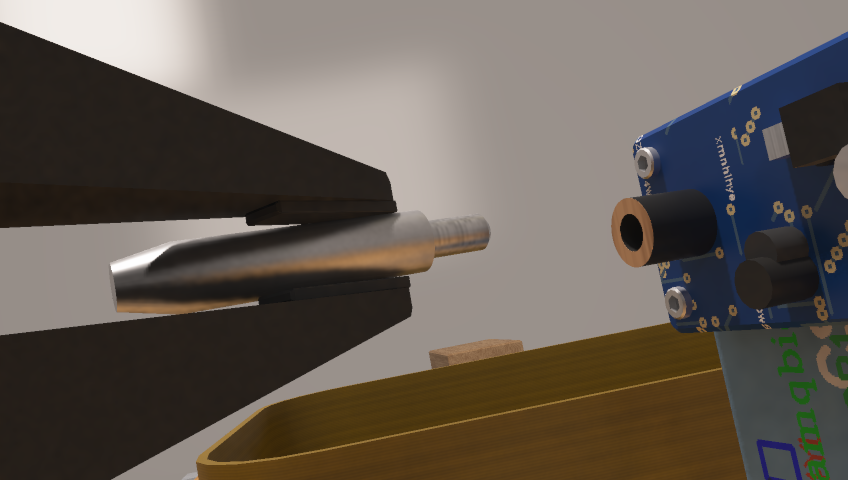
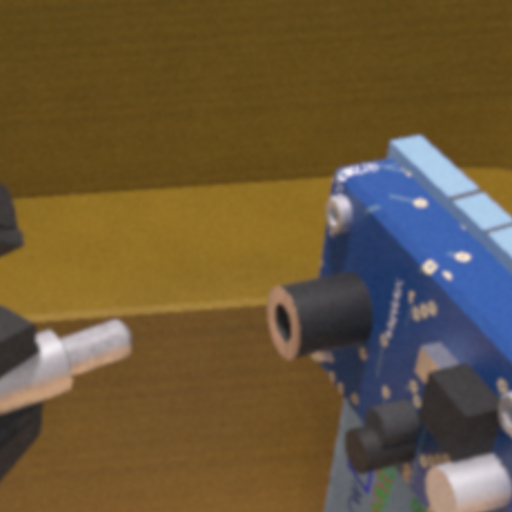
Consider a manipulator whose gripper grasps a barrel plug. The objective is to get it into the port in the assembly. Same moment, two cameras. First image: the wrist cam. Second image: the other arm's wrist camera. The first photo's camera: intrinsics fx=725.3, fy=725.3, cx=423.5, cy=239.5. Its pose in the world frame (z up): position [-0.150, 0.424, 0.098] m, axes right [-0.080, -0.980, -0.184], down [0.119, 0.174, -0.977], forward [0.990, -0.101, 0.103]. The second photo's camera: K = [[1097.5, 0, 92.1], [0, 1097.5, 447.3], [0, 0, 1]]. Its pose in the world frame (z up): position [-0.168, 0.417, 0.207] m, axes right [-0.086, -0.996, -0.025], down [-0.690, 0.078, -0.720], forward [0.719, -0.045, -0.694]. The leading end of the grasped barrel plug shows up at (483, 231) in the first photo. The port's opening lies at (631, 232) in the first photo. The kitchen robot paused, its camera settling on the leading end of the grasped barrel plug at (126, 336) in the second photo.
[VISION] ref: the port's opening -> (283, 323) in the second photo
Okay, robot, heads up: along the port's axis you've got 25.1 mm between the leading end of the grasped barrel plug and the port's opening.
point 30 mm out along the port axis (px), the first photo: (458, 261)
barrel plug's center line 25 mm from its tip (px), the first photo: (327, 255)
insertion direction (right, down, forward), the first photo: [0.94, -0.14, 0.31]
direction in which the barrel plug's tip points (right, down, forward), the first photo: [0.87, -0.13, 0.47]
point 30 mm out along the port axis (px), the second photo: (94, 364)
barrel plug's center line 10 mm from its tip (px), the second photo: (64, 358)
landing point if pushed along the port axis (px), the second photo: (285, 301)
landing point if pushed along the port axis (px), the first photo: (626, 209)

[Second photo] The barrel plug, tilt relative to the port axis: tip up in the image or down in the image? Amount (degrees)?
7° up

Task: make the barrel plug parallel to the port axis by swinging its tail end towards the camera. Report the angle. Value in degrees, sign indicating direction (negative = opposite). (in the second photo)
-7

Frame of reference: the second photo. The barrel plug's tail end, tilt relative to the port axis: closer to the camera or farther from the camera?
closer

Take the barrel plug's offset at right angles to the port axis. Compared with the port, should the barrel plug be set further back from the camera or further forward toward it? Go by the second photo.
Further back
